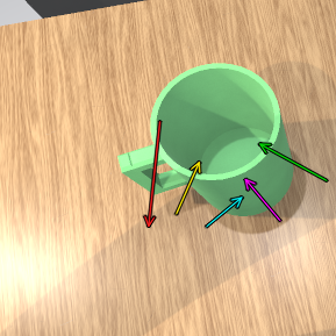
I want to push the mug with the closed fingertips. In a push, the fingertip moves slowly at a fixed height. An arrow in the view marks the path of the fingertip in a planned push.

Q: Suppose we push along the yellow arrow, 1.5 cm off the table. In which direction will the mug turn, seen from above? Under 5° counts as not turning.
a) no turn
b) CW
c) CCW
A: b
